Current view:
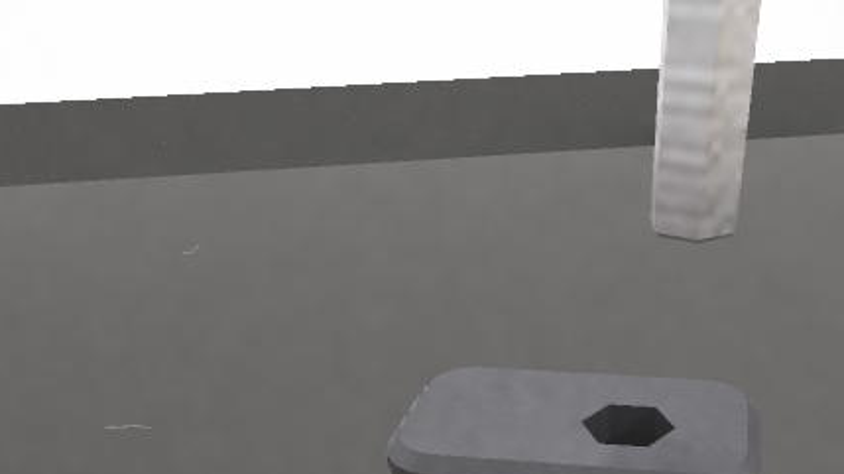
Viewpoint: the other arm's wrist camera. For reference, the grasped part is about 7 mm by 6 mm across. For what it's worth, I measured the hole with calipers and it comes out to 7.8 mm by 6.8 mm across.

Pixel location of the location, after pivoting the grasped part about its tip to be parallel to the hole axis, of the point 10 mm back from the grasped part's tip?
(700, 87)
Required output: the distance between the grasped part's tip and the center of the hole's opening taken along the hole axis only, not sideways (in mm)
14.6 mm
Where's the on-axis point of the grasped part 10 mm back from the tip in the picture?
(703, 87)
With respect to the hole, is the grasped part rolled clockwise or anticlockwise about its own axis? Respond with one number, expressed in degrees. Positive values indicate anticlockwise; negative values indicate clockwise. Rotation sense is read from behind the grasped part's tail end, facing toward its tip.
-20.1
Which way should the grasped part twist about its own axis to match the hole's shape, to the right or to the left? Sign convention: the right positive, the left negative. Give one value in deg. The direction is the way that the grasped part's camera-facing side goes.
+20.1
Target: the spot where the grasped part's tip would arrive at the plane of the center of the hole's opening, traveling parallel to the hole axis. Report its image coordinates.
(680, 402)
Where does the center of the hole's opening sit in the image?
(627, 424)
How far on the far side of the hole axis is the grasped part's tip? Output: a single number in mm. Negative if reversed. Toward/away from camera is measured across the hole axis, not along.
+4.2
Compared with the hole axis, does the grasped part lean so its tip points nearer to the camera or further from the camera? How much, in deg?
nearer, 0.3 deg
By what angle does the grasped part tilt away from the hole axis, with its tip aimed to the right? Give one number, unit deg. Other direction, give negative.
-1.3
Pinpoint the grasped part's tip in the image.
(691, 230)
